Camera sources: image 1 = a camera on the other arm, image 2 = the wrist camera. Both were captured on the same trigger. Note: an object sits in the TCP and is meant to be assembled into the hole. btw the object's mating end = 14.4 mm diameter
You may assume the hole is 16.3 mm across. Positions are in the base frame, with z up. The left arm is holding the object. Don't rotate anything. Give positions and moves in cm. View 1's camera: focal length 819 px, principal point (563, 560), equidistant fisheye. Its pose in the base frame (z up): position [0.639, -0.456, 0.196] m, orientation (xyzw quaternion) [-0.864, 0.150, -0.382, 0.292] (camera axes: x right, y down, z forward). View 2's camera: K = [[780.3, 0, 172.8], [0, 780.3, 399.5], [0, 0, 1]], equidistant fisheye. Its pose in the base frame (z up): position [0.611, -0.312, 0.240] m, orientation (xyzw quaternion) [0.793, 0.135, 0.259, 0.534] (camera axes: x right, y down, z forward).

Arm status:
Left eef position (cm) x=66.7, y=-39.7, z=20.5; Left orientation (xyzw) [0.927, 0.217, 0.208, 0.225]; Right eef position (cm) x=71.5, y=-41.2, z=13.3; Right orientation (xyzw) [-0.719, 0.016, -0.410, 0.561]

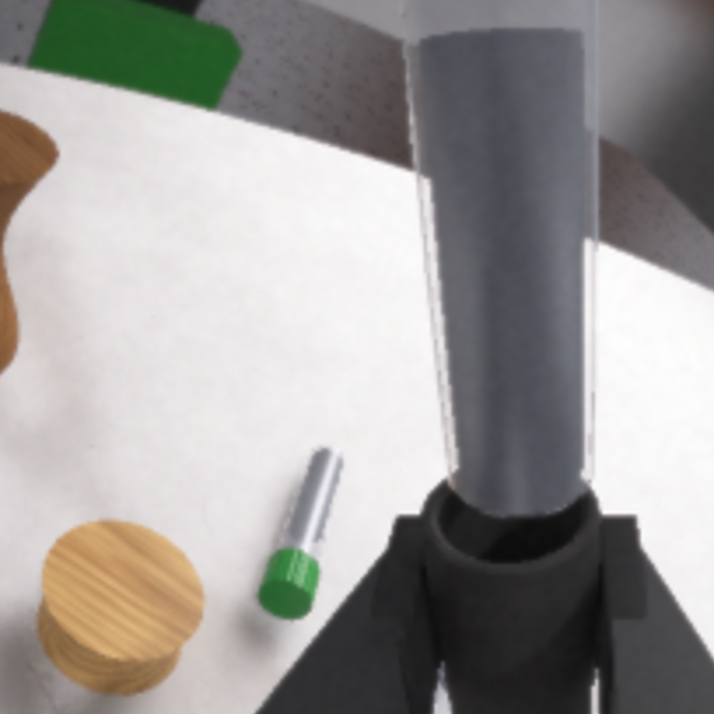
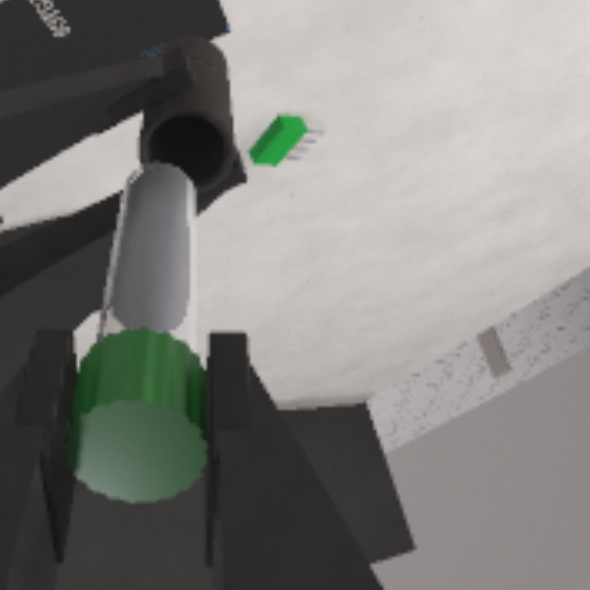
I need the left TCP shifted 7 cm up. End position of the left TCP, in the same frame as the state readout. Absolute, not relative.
x=66.7, y=-39.7, z=27.5
